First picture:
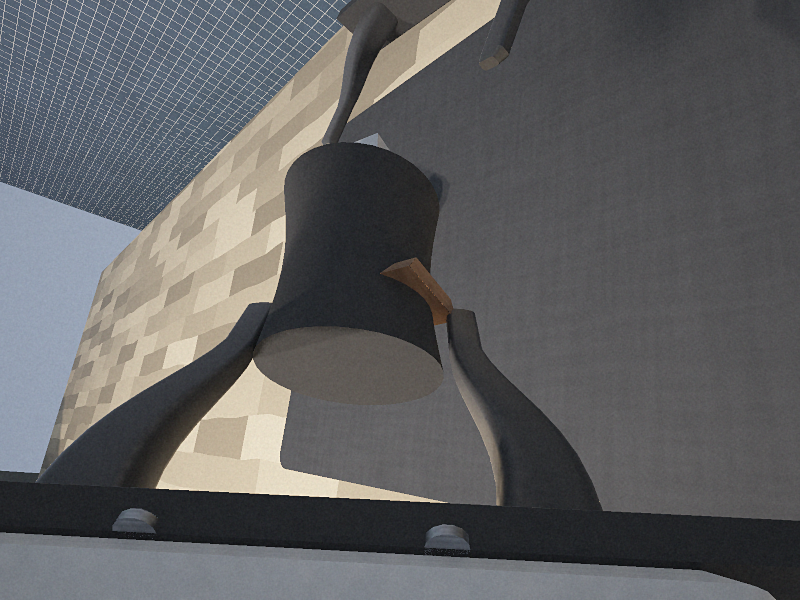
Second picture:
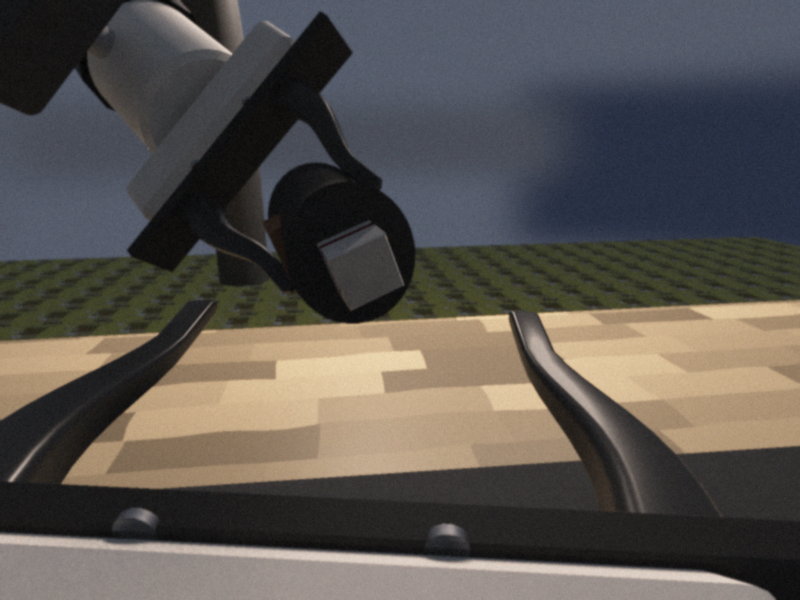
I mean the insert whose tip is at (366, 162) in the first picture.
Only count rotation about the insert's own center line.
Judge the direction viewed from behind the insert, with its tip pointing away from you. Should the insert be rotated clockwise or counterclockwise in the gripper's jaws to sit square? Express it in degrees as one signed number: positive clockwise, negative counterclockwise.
27
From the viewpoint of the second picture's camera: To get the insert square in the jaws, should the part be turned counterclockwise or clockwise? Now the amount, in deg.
27 degrees counterclockwise
